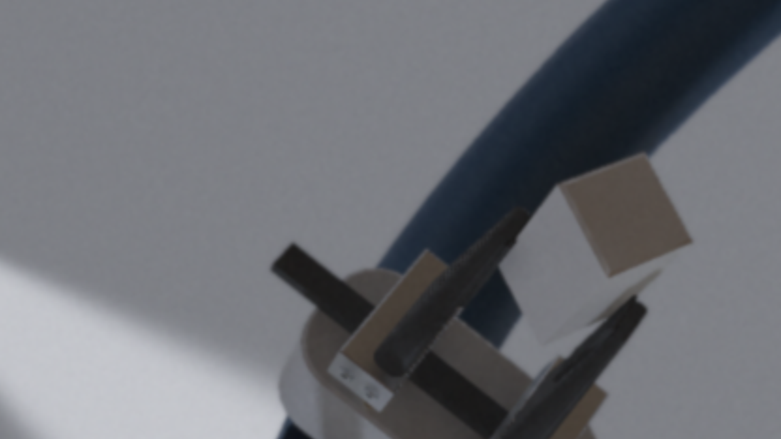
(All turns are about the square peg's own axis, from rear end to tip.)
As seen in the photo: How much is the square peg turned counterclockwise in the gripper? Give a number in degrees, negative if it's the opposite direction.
-27

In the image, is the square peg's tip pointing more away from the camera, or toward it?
toward
